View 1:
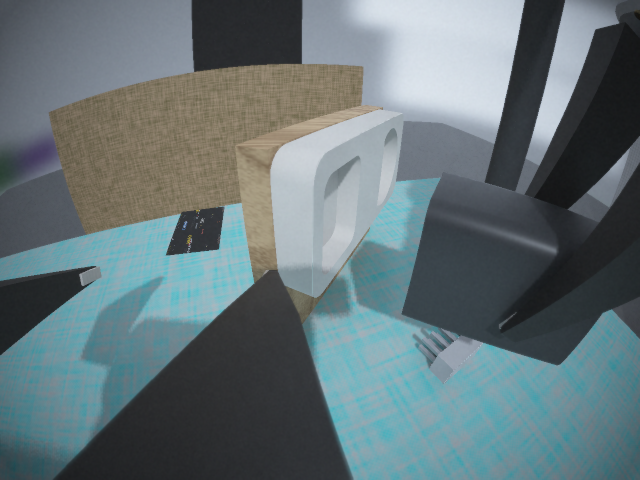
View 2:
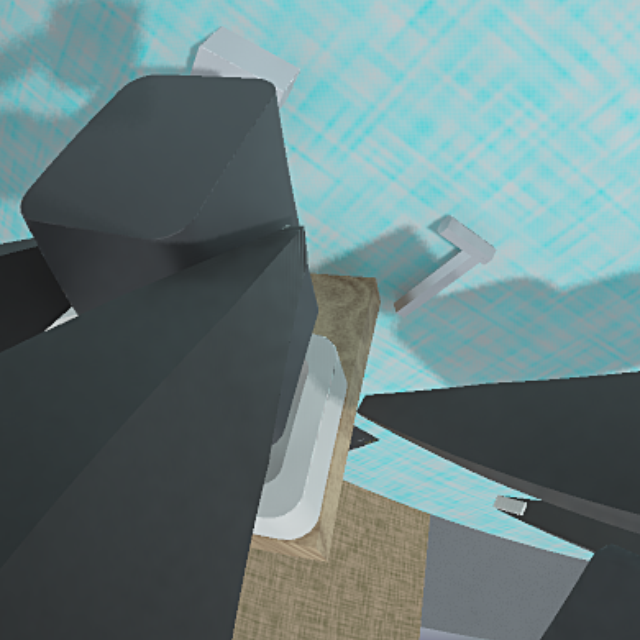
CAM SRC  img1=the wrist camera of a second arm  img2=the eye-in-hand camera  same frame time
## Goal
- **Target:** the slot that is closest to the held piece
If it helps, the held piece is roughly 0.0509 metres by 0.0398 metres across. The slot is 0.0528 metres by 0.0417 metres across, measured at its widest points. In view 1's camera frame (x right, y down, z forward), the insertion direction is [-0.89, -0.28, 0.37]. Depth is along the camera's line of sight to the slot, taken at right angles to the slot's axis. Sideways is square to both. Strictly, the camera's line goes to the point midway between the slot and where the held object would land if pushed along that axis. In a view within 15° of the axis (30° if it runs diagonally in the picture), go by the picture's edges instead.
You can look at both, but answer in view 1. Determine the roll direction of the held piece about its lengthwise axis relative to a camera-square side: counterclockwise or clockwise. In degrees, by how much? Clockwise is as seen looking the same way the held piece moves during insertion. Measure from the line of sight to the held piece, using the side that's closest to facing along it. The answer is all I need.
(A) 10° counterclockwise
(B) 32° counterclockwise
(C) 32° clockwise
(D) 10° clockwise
B
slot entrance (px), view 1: [342, 215]

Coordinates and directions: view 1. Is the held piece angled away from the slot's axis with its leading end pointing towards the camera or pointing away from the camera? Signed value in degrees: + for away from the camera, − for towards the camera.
3

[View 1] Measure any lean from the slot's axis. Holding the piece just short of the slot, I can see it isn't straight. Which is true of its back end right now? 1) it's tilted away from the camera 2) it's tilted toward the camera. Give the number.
2
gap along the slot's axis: 42.0 mm
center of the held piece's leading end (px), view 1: [425, 243]
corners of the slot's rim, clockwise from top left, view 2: [210, 341], [313, 355], [276, 488], [161, 463]
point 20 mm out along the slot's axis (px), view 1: [381, 225]
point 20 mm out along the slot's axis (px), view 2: [218, 375]

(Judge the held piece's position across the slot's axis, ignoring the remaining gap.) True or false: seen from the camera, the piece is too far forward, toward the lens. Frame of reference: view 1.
True

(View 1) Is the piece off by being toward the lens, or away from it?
Toward the lens, 17.2 mm.
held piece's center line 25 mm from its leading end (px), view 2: [207, 297]
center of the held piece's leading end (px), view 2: [233, 357]
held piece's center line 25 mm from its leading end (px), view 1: [485, 262]
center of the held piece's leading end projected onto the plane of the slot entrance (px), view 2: [275, 434]
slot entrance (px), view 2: [238, 409]
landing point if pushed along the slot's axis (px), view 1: [328, 215]
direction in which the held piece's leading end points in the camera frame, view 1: [-0.86, -0.28, 0.43]
